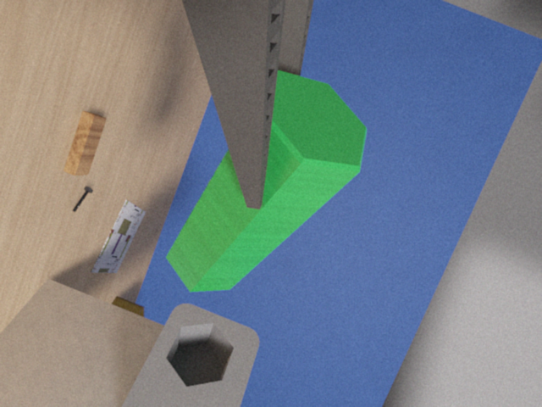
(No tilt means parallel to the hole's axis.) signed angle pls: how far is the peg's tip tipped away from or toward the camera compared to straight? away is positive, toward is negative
+7°
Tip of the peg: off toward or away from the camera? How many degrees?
Away, 7°
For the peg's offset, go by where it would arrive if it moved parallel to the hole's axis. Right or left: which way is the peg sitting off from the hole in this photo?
left
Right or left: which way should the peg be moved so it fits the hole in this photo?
right
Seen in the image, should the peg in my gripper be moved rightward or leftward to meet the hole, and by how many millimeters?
Rightward, 12 mm
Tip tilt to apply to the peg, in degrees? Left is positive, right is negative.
-13°
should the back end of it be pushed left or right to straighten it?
left
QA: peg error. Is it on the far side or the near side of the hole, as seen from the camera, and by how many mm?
Far side, 12 mm
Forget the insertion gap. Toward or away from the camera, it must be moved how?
Toward the camera
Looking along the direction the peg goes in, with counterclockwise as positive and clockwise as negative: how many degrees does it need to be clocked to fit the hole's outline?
-2°
